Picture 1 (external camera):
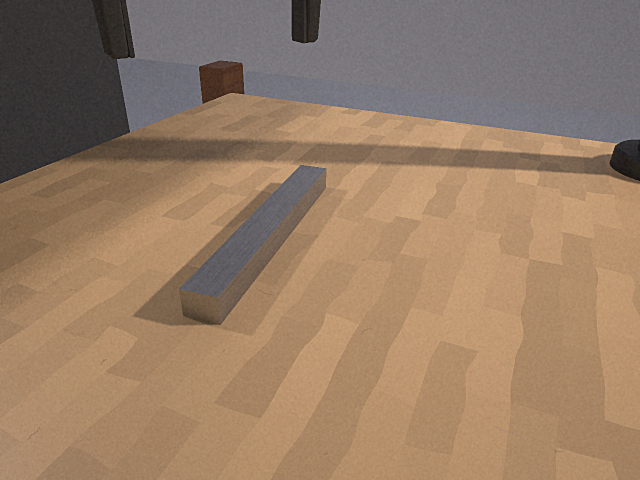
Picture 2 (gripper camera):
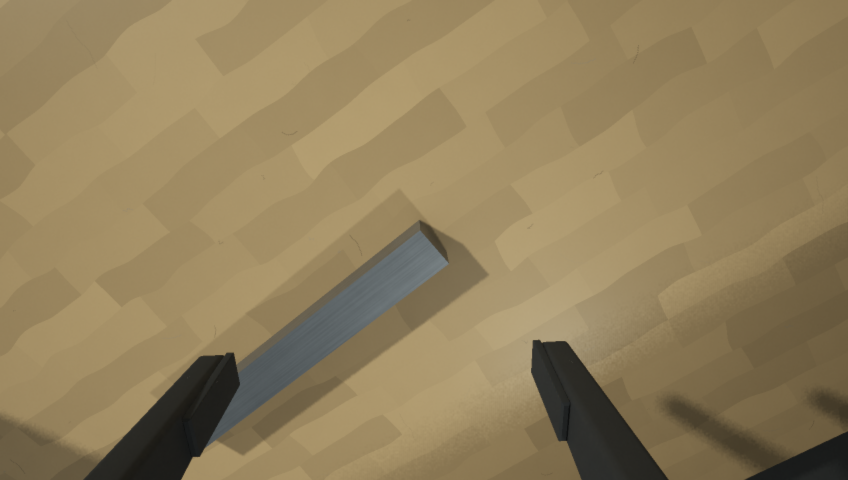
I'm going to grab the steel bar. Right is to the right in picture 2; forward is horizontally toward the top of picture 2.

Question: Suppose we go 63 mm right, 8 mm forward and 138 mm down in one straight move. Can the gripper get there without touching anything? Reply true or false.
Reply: true
